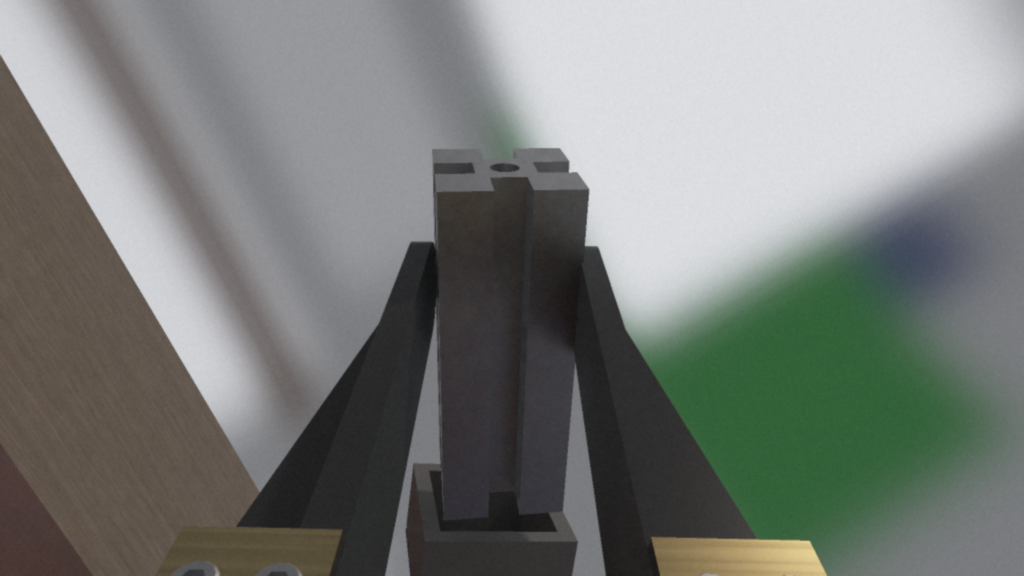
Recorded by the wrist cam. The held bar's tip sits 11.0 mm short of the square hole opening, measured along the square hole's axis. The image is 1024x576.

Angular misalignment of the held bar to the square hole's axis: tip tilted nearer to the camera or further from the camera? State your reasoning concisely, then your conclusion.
If it were straight, the held bar would be seen about 62° from end-on
It's seen about 48° from end-on
Its tail end leans 62 - 48 = 14° nearer to the camera, so its tip points further from the camera
Final answer: further
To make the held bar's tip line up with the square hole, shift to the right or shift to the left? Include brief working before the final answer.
Tip at (497, 474), square hole at (489, 499)
Gap along the axis ≈ 11.0 mm
Pushed straight in, it lands at (491, 511)
Its miss has a component of 3.9 px to the right
Scale that way ≈ 3.61 px/mm
Offset = 3.9 / 3.61 = 1.1 mm
Final answer: left
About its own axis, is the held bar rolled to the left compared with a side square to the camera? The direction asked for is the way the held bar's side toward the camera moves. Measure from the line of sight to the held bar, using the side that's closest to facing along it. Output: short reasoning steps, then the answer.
Across its tip, its midline runs from (441, 478) to (551, 470)
Square to the camera, that would run from (441, 473) to (552, 475)
So it's rolled about 7° to the right
Final answer: no
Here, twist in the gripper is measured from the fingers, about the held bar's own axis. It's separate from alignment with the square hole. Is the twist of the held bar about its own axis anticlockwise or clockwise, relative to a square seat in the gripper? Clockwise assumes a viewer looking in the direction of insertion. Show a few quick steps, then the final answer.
Across its tip, its midline runs from (441, 478) to (551, 470)
Square in the fingers, that would run from (441, 472) to (552, 475)
So it's rolled about 8° anticlockwise
Final answer: anticlockwise
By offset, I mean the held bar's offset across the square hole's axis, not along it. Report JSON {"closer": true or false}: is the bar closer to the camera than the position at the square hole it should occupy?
{"closer": true}
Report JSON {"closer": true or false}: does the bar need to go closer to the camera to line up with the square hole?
{"closer": false}
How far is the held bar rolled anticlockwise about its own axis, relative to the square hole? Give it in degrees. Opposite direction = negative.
-3
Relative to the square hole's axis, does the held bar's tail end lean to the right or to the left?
left
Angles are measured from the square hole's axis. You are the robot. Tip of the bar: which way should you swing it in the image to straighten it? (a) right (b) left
b
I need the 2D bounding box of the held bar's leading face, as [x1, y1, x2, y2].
[439, 435, 562, 520]
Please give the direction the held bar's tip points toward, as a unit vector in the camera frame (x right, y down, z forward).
[-0.03, 0.89, 0.45]
